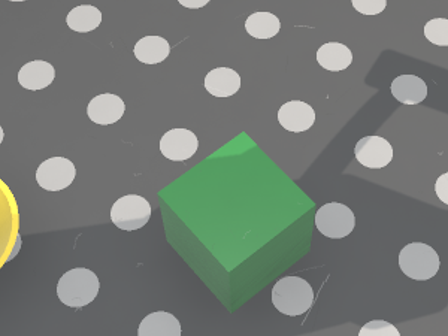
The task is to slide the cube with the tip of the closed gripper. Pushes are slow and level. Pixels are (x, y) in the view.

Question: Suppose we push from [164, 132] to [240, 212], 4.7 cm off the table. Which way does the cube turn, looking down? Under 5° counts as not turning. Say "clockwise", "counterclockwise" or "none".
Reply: none
